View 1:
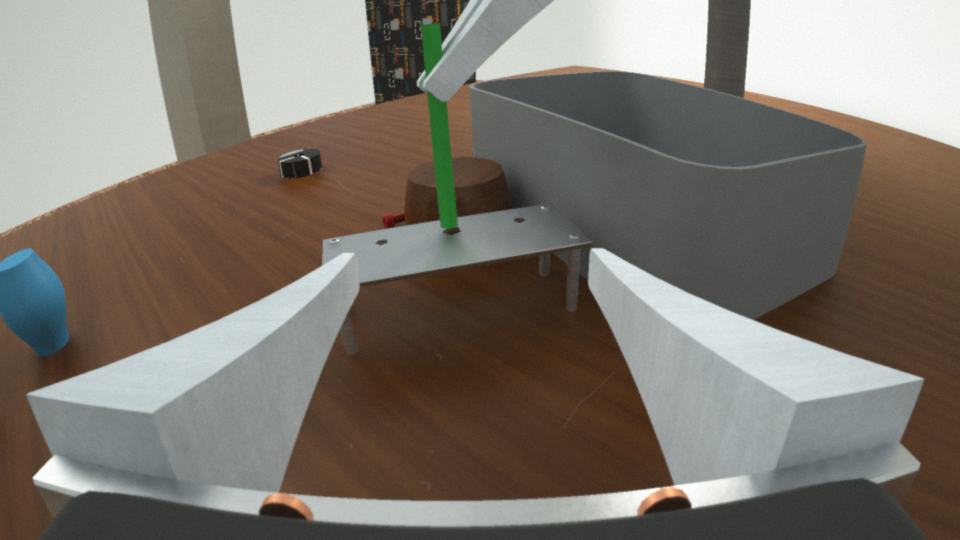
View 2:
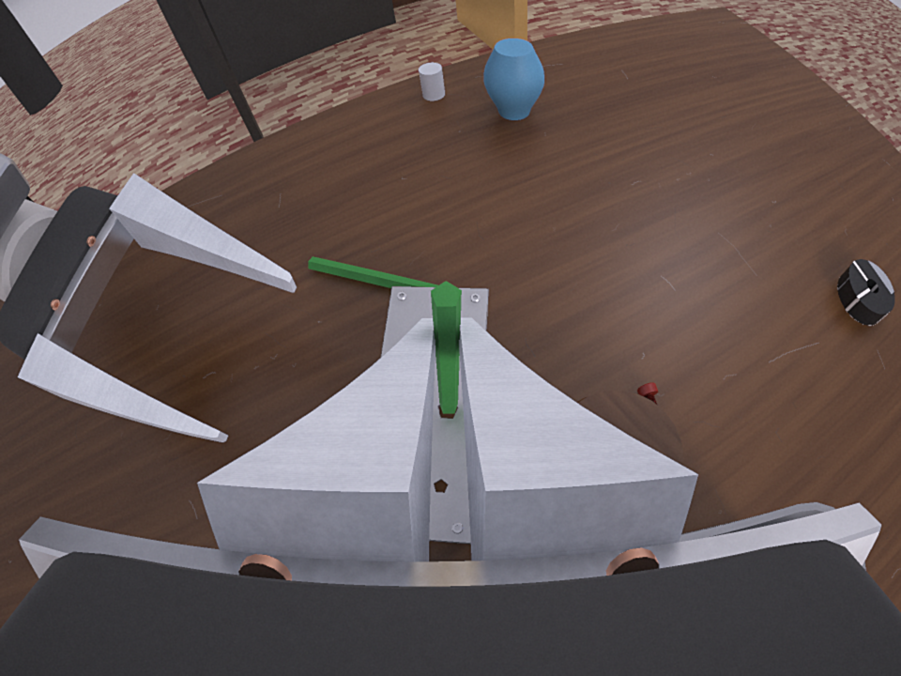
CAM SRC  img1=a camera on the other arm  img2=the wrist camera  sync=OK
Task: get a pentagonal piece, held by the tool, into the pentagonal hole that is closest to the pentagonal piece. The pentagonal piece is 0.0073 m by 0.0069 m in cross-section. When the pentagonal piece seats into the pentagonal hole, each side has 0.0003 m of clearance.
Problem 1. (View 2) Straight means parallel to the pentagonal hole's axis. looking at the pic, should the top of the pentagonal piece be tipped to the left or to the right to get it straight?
left
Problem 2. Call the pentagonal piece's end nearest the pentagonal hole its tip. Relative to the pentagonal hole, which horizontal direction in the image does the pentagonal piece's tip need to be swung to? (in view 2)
Right
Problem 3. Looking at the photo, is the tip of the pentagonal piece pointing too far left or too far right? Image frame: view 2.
It's pointing too far left.
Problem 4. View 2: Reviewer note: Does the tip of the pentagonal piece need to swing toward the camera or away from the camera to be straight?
The tip needs to swing 2° toward the camera.
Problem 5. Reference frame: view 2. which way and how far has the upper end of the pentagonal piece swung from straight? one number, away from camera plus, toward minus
-2°
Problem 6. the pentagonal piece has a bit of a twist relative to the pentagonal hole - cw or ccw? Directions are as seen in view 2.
ccw
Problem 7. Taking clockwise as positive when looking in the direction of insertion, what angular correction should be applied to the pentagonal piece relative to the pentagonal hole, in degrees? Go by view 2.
6°
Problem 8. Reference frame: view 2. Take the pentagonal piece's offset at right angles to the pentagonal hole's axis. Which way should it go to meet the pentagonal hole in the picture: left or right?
Left
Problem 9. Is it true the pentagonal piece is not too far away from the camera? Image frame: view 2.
No
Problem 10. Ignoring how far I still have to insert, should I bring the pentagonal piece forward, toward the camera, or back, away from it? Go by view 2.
I should bring it forward.
